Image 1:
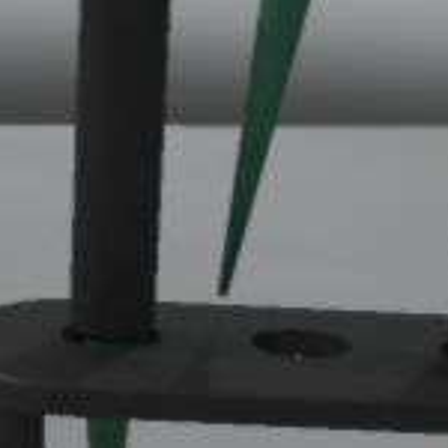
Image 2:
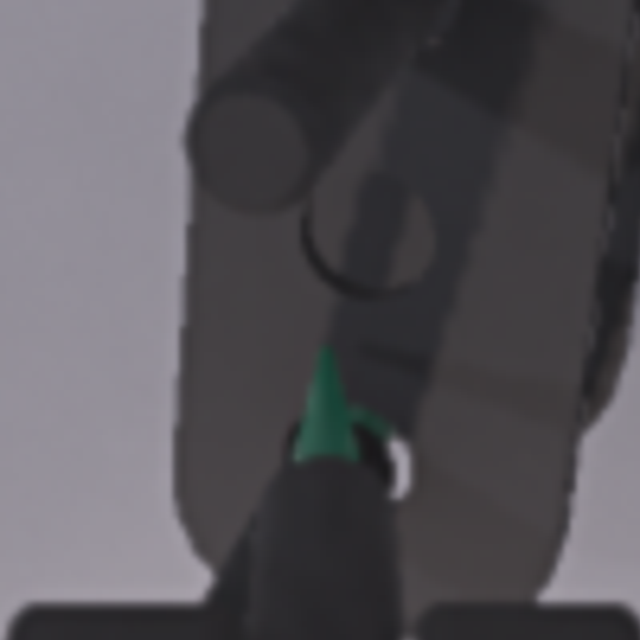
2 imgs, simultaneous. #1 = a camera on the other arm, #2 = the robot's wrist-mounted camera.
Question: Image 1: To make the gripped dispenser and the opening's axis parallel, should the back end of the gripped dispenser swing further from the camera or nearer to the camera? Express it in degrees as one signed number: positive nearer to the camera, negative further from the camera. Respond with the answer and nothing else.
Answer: -12
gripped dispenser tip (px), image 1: (222, 294)
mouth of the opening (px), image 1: (300, 343)
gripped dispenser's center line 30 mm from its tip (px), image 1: (280, 22)
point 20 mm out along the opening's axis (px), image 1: (315, 155)
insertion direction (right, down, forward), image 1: [-0.04, 0.93, 0.38]
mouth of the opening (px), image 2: (367, 236)
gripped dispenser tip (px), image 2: (326, 353)
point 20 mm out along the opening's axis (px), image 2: (309, 323)
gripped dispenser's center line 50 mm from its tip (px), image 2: (326, 567)
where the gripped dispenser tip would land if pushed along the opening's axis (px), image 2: (338, 333)
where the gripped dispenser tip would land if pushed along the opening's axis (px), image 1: (219, 335)
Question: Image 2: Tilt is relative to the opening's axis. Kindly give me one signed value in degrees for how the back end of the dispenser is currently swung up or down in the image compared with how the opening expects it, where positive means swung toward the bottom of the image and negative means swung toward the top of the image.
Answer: -6°
